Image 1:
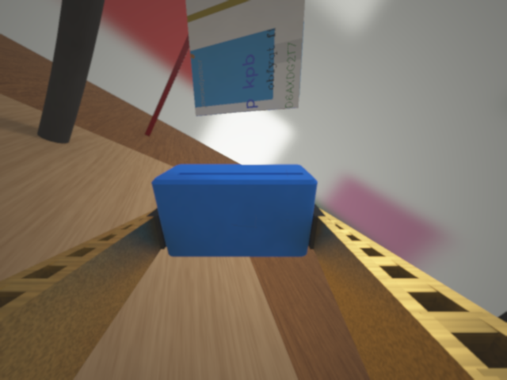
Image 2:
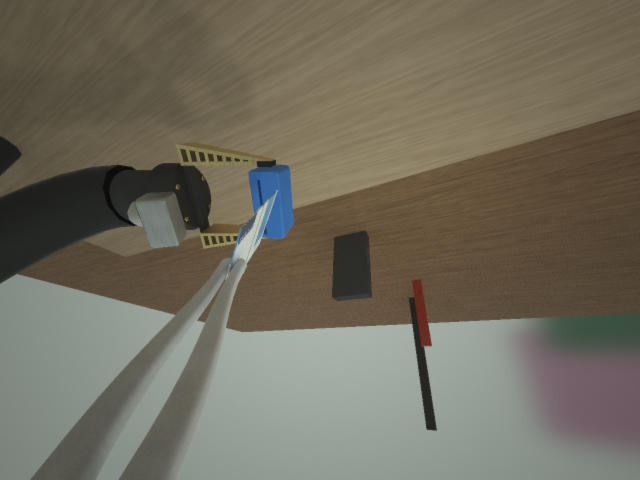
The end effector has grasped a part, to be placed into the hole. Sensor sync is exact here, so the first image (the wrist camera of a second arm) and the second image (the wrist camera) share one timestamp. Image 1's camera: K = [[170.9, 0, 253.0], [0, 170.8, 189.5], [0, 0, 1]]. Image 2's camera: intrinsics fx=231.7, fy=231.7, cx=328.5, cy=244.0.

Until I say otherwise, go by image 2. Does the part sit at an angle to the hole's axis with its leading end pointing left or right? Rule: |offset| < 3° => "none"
left
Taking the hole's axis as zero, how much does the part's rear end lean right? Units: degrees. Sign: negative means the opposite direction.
7
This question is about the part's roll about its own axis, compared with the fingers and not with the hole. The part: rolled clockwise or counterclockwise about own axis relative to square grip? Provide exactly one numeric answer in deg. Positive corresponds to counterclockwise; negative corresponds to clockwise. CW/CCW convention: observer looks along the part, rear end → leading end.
-23
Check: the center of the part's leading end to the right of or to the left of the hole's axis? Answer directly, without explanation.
right
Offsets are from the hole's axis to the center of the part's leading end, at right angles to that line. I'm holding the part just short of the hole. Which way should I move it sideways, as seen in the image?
Left.
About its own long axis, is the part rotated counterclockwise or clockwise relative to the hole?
clockwise
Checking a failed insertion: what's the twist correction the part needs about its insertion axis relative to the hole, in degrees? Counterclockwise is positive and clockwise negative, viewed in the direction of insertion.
23°
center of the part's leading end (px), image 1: (240, 112)
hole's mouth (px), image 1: (240, 173)
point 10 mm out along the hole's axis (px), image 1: (240, 151)
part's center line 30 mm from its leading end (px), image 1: (239, 36)
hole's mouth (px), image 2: (262, 208)
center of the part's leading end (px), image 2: (267, 217)
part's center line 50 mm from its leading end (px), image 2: (249, 242)
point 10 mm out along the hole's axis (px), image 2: (258, 211)
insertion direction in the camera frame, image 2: [0.13, -0.44, 0.89]
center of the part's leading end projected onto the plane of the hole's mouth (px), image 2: (277, 208)
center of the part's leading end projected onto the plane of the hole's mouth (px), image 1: (242, 165)
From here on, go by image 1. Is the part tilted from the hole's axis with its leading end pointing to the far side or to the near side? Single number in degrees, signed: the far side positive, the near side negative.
-7
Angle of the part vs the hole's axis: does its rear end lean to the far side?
yes
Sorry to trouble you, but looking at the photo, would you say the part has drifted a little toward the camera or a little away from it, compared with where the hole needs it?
away
